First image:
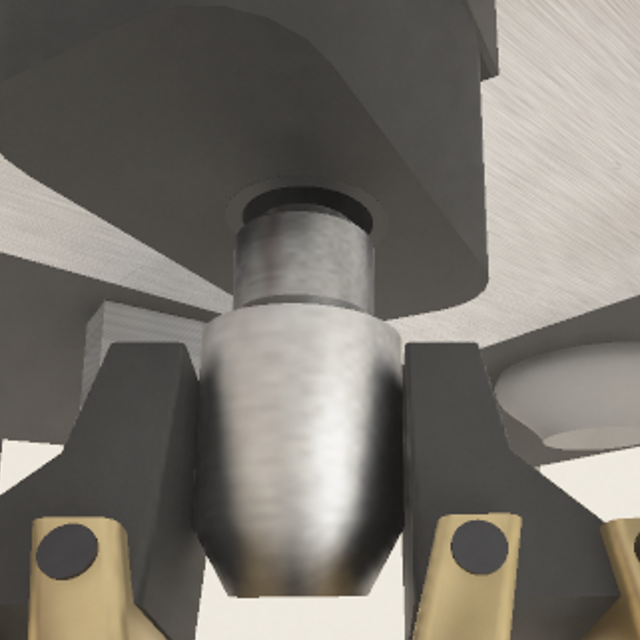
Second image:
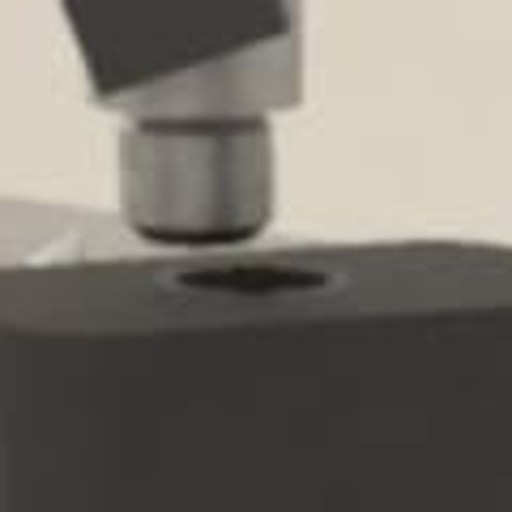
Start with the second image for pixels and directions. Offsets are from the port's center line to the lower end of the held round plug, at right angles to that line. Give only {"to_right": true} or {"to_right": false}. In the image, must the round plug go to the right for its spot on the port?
{"to_right": true}
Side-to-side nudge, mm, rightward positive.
6 mm
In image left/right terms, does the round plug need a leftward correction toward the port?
No
